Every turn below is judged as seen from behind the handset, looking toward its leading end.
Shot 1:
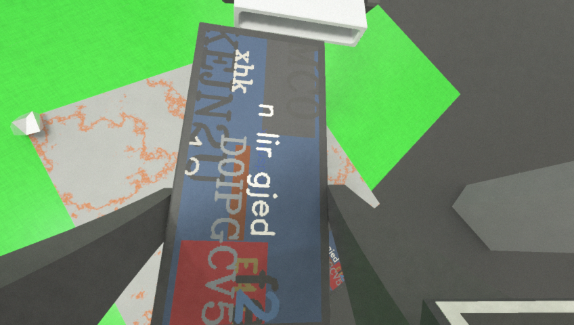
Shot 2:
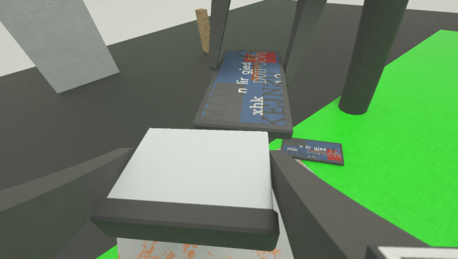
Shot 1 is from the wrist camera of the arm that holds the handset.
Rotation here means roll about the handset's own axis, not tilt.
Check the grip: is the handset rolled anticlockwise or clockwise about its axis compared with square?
clockwise

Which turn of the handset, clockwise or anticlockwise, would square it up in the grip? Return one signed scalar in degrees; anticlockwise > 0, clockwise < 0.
12
